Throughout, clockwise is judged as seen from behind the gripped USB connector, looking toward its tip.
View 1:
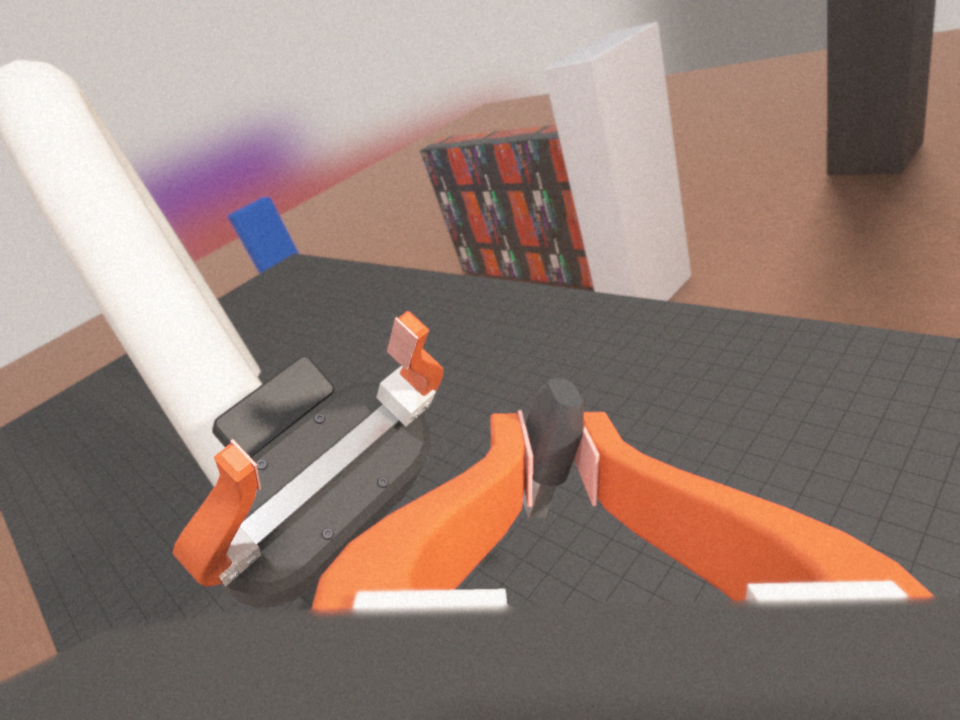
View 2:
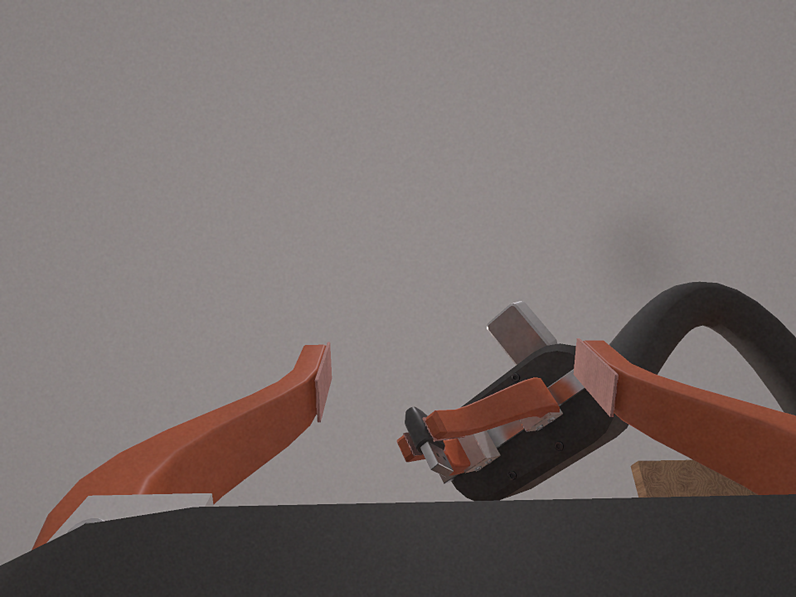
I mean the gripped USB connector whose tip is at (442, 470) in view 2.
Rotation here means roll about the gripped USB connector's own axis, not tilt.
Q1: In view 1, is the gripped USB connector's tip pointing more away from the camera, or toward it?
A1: Away
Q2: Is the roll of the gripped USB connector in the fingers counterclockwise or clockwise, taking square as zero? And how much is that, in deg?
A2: Counterclockwise, 11°
